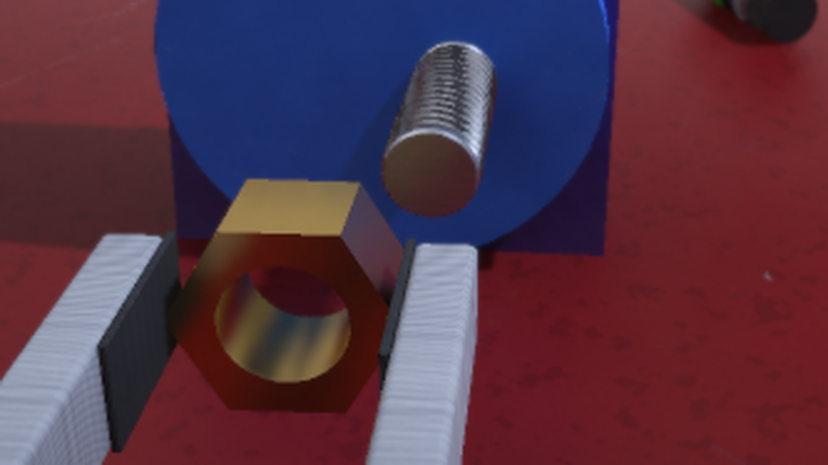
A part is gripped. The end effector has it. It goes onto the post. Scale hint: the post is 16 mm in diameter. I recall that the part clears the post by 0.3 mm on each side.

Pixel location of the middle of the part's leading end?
(307, 264)

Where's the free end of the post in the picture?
(430, 175)

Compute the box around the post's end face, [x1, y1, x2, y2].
[383, 133, 476, 216]

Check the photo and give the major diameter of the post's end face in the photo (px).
94

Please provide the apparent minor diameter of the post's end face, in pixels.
83

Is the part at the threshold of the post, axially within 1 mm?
No

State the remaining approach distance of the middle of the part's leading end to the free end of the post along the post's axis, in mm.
24 mm

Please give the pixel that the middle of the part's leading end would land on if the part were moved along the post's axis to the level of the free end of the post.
(343, 180)

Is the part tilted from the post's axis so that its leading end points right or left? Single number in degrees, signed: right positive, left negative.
-0.3

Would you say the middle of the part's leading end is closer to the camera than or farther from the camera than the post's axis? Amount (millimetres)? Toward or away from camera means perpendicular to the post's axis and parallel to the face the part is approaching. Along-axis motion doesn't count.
6 mm farther

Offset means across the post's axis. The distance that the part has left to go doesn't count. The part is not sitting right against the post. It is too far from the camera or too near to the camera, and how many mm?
Too far from the camera, by 6 mm.

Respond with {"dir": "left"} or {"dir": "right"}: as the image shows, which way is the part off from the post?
{"dir": "left"}

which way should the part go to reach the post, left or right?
right
